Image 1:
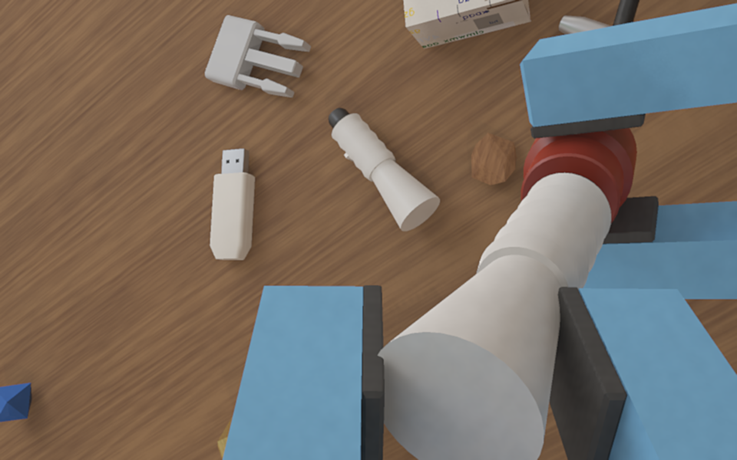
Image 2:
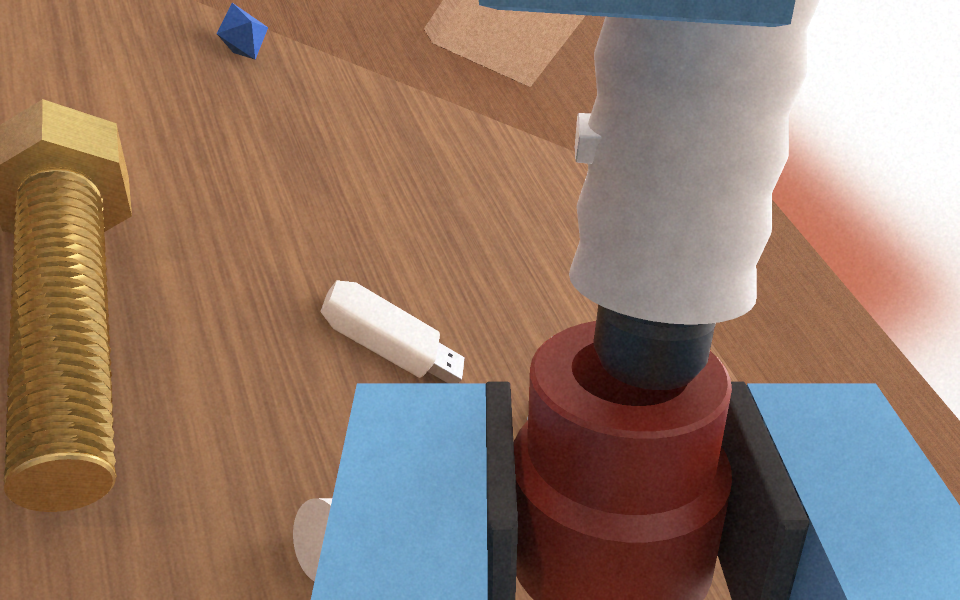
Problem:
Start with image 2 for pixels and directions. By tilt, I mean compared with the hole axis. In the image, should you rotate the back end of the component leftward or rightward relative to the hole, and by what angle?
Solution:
Leftward, 2°
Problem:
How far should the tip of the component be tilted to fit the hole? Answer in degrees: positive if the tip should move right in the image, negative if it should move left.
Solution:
+2°
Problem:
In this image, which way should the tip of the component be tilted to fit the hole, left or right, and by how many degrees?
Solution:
Right, 2 degrees
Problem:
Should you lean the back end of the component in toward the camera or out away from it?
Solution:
toward
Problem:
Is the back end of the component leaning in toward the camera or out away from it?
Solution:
away
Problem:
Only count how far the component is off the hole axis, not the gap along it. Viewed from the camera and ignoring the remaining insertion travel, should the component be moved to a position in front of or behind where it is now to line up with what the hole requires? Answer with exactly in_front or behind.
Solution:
behind
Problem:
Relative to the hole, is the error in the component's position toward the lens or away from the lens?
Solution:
Toward the lens
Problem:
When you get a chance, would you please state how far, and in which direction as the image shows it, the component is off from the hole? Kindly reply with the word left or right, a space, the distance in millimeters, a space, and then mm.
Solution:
right 1.5 mm
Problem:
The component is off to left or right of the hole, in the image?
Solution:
Right
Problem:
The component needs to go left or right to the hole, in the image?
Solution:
Left
